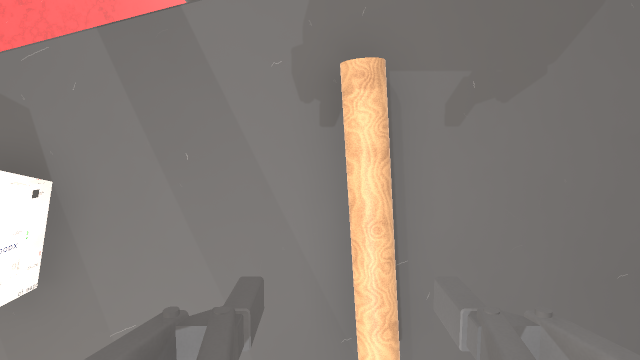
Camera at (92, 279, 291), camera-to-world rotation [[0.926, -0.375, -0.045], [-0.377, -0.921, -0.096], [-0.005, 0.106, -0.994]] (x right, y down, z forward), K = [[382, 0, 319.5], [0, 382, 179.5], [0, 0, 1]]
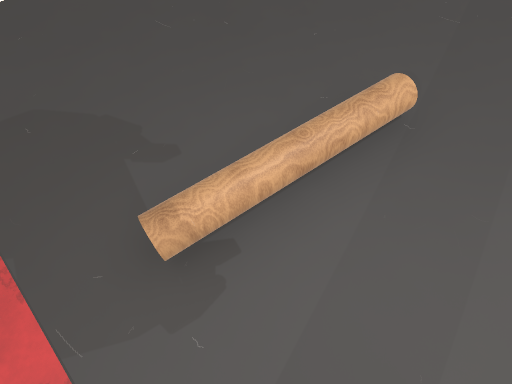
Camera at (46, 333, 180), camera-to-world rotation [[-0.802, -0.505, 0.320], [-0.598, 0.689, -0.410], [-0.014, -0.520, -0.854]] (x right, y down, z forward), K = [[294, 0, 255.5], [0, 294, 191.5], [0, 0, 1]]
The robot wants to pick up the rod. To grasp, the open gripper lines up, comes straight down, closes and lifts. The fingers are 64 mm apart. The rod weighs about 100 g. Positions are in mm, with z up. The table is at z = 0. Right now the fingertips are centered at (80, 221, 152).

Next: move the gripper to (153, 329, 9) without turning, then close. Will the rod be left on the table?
Yes
